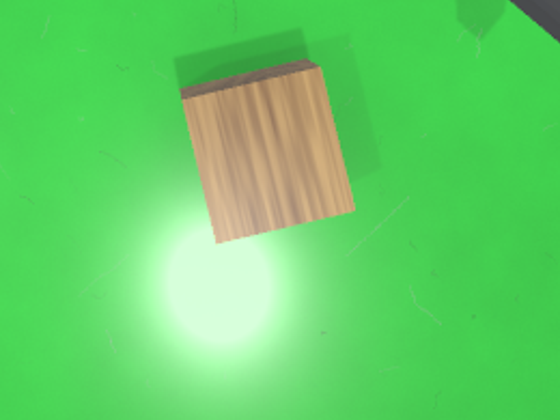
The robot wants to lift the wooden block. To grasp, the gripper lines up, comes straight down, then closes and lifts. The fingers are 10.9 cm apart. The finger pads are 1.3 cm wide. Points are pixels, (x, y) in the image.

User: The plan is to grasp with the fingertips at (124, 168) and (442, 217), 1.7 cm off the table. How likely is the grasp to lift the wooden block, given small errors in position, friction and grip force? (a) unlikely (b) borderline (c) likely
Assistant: c
